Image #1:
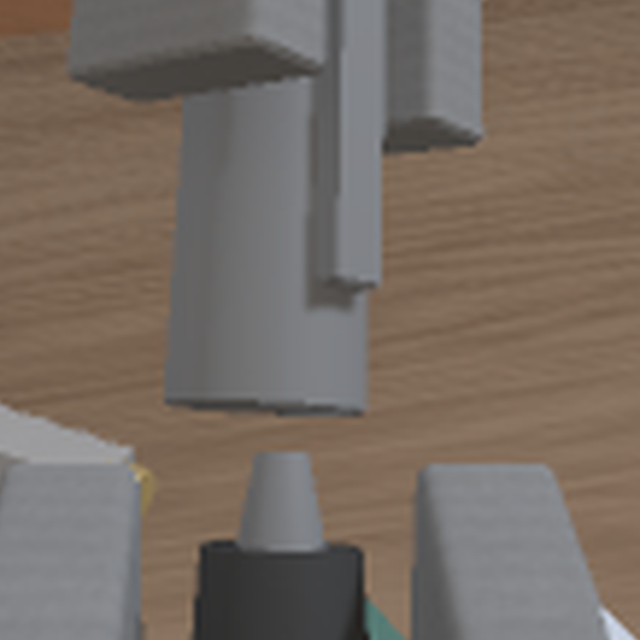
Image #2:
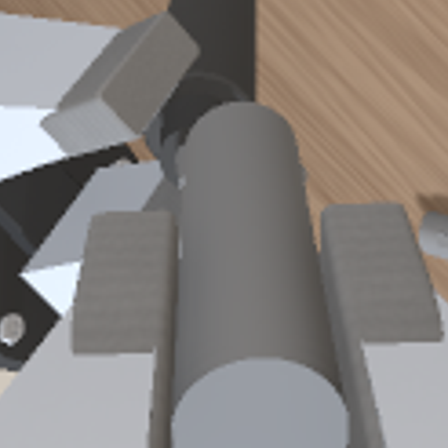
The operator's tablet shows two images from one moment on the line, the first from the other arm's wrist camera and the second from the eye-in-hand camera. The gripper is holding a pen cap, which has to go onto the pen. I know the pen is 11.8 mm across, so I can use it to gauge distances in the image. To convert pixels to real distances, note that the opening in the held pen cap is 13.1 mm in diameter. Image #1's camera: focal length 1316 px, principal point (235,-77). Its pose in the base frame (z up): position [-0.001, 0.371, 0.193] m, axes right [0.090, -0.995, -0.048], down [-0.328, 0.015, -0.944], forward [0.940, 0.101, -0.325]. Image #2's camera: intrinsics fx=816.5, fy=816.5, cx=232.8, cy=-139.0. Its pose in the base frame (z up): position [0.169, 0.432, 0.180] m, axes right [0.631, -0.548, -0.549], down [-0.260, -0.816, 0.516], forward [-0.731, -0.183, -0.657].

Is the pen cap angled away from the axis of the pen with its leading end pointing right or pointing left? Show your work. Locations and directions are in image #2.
Leading end at (241,151)
30 mm back along its center line: (253,326)
If it were straight, that would be at (237,327)
The difference has a component of 16.0 px right
At about 10.17 px/mm, that's 16.0 / 10.17 = 1.6 mm
Its back end leans asin(1.6 / 30) = 3° that way, so its leading end points left
Answer: left
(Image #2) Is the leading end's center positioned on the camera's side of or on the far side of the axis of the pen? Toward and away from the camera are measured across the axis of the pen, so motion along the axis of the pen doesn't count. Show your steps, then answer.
Image #2: leading end at (241,151), pen at (192,183)
Image #1: leading end at (264,410), pen at (281,451)
Let g be the gap along the axis, d the offset away from image #2's camera, and s the offset to the right in image #2
s ≈ 6.3 mm
In image #2 it looks -4.7 mm out along the axis: 0.58 g + 0.82 d - 0.04 s = -4.7
In image #1 it looks 2.8 mm out along the axis: 1.0 g - 0.02 d + 0.02 s = 2.8
Solving: g = 2.5 mm, d = -7.2 mm
Answer: camera's side
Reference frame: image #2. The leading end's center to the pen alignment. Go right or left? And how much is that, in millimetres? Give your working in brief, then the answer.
Leading end at (241,151), pen at (192,183)
Gap along the axis ≈ 2.6 mm
Pushed straight on, it lands at (241,140)
Its miss has a component of 45.9 px right
Scale that way ≈ 7.23 px/mm
Offset = 45.9 / 7.23 = 6.3 mm
Answer: left, 6.3 mm
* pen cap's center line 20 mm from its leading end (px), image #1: (274,145)
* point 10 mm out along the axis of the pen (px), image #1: (282,297)
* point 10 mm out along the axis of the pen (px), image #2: (186,232)
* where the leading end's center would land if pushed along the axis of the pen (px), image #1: (263,447)
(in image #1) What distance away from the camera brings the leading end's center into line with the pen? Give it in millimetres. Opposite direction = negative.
-9.6
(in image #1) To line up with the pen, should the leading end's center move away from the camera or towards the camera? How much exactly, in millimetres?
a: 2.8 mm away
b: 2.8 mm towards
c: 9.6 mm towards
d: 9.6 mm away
c
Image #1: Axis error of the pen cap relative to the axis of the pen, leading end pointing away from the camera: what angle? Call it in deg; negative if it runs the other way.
-3
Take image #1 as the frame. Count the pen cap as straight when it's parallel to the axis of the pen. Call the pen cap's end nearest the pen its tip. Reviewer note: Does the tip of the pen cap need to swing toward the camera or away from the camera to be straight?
The tip needs to swing 3° away from the camera.
